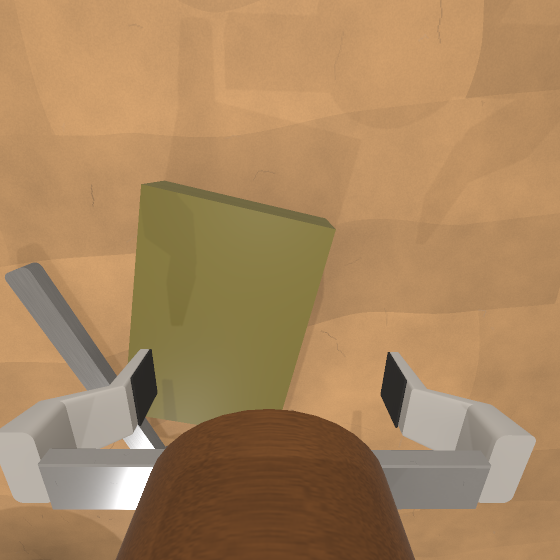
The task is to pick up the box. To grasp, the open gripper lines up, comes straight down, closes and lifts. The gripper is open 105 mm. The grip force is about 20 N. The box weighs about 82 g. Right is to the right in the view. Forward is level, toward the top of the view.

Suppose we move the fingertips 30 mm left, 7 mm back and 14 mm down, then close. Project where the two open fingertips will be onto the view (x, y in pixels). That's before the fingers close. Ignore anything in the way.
(106, 367) and (314, 369)

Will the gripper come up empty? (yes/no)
yes
